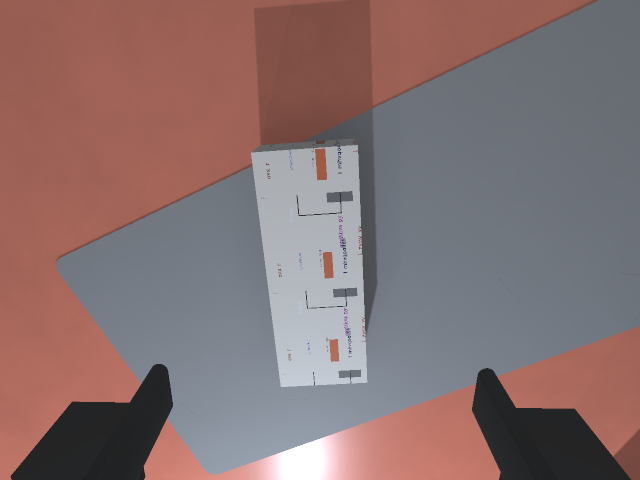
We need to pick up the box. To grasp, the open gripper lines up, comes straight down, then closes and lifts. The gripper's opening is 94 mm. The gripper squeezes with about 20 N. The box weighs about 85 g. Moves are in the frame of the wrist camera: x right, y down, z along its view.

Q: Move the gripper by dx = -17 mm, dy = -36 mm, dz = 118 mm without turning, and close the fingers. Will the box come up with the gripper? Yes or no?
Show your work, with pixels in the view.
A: Open fingertips: (215, 255) and (370, 257)
Their height above the table: 38 mm
Way in: clear.
Between the pads: nothing. They close 2 mm short of it.
Answer: No

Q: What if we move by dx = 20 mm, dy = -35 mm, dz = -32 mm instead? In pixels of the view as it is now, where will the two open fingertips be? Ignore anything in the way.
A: (208, 283) and (613, 288)

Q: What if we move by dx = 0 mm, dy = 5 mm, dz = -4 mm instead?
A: (166, 406) and (478, 410)
